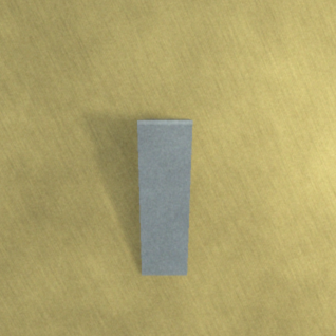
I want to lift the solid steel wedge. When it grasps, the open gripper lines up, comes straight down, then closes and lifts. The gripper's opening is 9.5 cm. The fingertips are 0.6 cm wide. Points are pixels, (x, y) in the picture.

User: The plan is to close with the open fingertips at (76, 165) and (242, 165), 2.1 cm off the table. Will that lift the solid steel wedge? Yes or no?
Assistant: Yes
